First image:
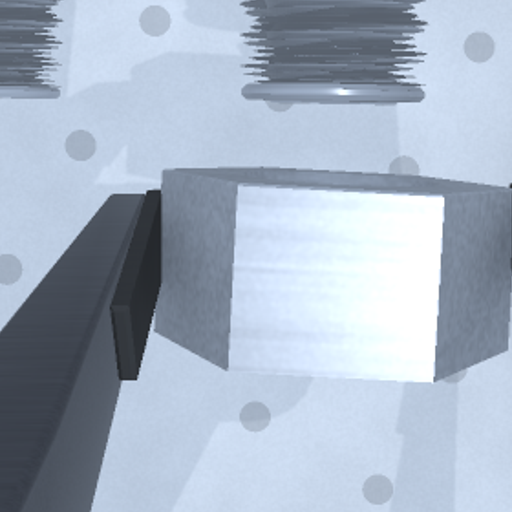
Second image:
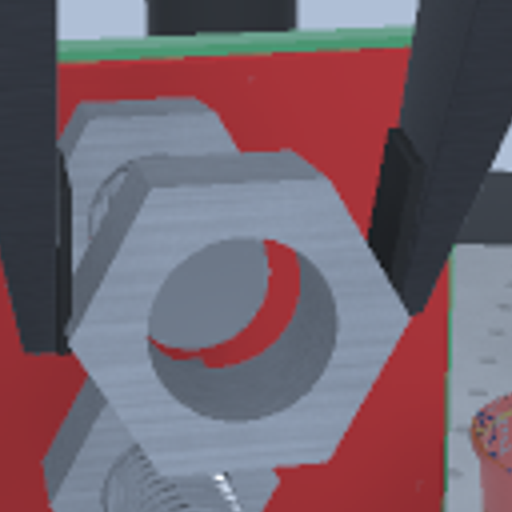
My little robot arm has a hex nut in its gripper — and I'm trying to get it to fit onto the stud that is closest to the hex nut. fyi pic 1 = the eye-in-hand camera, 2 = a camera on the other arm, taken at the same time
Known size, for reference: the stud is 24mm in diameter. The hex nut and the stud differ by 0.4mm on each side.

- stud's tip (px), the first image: (333, 100)
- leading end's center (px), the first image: (340, 178)
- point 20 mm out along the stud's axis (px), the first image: (330, 259)
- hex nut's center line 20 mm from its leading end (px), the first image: (331, 337)
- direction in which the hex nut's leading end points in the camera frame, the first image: [0.06, -1.00, -0.03]
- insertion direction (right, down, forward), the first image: [0.02, -1.00, -0.04]
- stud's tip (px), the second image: (196, 278)
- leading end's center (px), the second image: (216, 286)
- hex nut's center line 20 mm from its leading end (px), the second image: (242, 330)
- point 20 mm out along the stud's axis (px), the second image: (224, 319)
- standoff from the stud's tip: 10 mm
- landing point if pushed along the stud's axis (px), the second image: (203, 268)
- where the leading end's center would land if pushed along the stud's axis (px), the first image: (341, 101)
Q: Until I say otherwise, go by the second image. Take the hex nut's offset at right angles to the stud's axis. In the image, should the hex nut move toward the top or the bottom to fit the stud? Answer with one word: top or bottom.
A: bottom
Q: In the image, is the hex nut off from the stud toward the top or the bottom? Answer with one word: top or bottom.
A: top
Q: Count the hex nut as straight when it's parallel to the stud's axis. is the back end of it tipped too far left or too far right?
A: left
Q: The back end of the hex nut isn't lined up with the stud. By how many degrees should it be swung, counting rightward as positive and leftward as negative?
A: +2°
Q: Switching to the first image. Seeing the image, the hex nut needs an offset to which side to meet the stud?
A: The left
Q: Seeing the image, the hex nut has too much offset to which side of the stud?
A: The right
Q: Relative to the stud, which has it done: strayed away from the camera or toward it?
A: toward
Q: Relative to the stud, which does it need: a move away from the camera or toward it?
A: away
